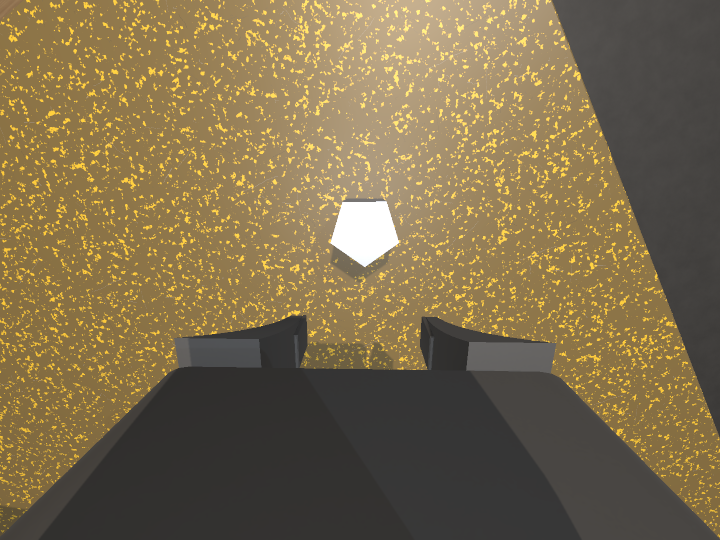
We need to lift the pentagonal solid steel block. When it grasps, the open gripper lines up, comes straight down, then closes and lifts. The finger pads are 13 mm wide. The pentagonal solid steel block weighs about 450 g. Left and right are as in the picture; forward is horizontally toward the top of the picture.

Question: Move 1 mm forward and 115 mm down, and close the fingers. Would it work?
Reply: No.

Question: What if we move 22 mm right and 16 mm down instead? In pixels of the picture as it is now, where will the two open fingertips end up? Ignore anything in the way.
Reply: (362, 314) and (464, 316)

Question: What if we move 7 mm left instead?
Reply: (289, 329) and (402, 331)
